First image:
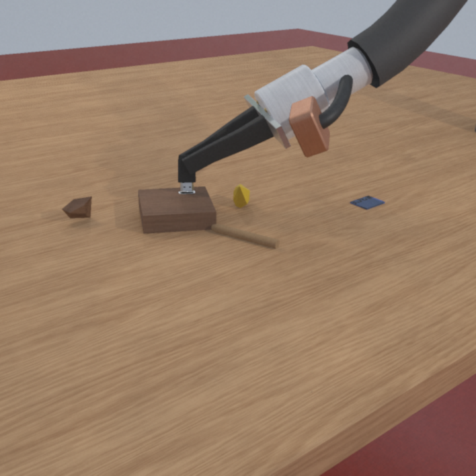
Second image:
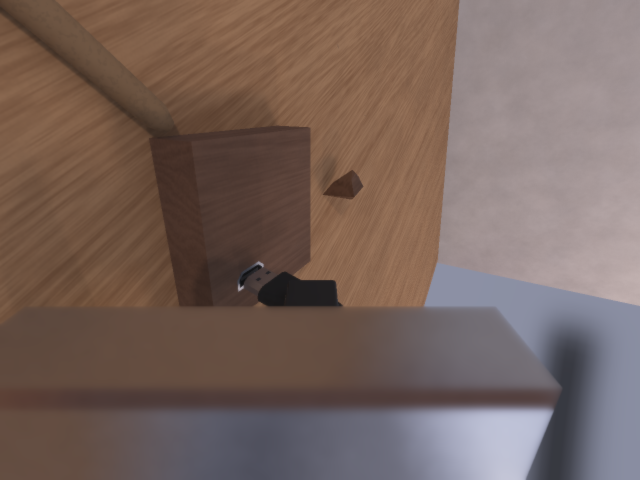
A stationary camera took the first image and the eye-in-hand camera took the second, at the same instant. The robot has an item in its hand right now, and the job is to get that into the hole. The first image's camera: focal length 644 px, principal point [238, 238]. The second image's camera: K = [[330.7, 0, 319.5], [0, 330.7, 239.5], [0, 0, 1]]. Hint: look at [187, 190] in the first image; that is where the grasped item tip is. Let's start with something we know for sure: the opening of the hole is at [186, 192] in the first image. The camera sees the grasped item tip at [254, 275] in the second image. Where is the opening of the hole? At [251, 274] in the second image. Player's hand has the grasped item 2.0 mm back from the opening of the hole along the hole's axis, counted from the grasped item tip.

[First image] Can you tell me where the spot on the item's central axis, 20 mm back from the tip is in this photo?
[186, 172]
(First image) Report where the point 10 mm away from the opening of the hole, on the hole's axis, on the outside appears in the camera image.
[186, 183]
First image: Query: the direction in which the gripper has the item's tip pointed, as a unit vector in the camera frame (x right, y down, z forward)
[-0.01, 0.98, 0.22]
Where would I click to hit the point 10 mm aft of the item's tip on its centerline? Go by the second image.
[273, 286]
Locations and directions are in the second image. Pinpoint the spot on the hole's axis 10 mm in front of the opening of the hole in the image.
[270, 280]
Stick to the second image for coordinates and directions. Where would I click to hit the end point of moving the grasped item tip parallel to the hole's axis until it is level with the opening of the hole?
[251, 274]
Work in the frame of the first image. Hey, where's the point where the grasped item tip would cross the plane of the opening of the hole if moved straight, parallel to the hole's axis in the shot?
[187, 192]
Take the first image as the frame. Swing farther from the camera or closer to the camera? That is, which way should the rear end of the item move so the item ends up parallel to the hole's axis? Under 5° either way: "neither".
closer
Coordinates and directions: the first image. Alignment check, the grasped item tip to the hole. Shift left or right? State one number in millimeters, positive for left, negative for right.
0
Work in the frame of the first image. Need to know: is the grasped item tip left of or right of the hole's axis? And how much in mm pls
0 mm
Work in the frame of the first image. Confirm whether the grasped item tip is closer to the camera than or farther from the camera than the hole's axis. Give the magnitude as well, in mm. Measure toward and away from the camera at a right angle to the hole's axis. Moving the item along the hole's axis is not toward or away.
0 mm
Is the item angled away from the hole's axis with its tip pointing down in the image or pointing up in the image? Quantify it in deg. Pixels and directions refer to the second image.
11.4° up
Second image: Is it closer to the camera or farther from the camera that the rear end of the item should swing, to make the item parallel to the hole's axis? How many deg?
6.0° closer
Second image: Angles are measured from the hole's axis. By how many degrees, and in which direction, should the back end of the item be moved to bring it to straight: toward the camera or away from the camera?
6.0°, toward the camera
